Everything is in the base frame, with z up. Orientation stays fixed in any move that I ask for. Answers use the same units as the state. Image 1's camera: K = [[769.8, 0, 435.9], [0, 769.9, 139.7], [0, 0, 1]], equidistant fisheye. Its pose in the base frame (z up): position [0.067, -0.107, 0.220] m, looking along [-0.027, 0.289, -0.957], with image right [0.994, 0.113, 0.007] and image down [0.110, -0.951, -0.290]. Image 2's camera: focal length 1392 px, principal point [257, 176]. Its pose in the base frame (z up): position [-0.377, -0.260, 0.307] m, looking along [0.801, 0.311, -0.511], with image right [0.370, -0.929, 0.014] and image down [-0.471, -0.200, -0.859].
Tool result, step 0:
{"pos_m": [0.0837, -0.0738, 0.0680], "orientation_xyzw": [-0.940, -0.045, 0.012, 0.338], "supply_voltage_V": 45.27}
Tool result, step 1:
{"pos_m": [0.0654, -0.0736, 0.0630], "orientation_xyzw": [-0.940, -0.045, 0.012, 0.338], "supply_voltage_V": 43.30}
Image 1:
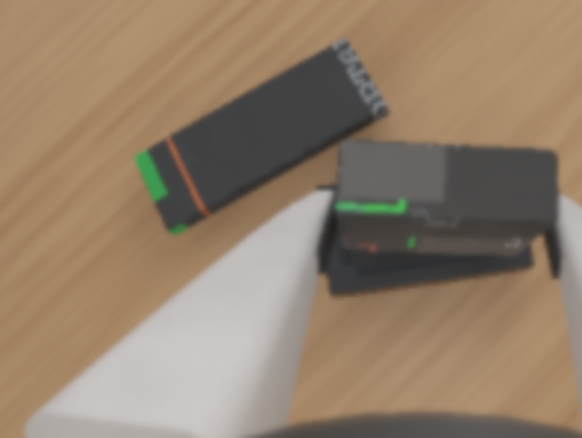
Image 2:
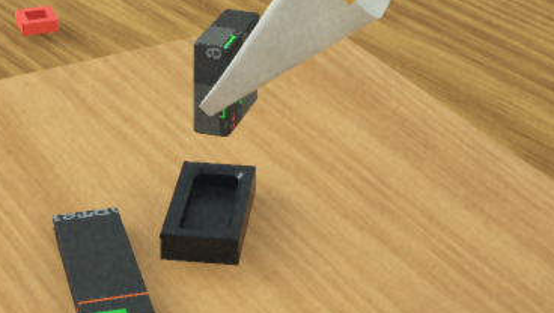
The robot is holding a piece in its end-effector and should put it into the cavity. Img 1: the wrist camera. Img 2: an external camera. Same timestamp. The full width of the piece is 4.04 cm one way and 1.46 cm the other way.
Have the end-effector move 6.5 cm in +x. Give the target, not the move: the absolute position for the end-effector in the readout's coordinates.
[0.1304, -0.0736, 0.0630]
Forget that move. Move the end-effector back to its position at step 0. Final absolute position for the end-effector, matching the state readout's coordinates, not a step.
[0.0837, -0.0738, 0.0680]
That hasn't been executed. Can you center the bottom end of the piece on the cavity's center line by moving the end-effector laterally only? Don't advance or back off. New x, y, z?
[0.0623, -0.0679, 0.0630]
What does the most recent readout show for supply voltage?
43.30 V
